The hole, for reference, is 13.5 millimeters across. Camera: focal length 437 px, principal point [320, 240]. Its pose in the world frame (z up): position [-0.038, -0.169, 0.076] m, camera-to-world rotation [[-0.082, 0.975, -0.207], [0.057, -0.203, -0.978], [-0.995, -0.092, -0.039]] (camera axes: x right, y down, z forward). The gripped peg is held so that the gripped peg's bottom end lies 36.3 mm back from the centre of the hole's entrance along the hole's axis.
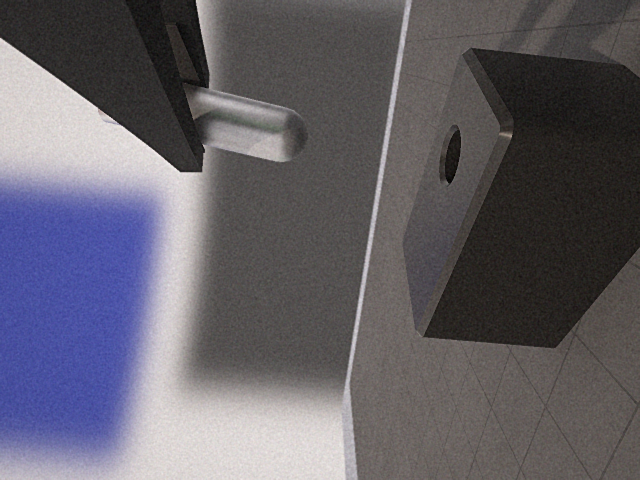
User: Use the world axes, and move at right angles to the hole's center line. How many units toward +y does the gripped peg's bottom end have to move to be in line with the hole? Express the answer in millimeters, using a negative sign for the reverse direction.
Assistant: -3
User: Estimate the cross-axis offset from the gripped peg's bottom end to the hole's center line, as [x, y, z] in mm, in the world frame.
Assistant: [-1.2, -3.3, 0.0]
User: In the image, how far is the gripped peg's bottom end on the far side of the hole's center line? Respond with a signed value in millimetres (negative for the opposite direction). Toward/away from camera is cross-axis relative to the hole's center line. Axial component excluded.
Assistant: -3
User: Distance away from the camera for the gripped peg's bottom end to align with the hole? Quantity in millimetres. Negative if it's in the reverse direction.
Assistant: 3
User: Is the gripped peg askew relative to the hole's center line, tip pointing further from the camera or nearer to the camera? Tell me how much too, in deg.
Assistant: 1° further
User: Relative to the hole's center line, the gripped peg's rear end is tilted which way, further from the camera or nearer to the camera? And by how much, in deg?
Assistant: 1° nearer
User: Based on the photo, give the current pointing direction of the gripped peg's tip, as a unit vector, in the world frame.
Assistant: [0.11, -0.07, -0.99]
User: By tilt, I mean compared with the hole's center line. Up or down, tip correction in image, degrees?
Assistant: Up 7°
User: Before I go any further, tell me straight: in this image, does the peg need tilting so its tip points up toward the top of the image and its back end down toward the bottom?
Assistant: Yes
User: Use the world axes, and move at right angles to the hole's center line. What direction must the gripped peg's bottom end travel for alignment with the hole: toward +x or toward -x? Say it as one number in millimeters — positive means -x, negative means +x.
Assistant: 1
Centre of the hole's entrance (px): [449, 156]
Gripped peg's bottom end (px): [306, 141]
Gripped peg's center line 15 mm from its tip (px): [245, 126]
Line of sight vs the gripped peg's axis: 89°
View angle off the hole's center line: 73°
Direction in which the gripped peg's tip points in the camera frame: [0.97, 0.21, 0.09]
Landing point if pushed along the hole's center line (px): [453, 155]
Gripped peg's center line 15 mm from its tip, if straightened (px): [245, 134]
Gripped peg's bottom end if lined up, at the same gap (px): [307, 142]
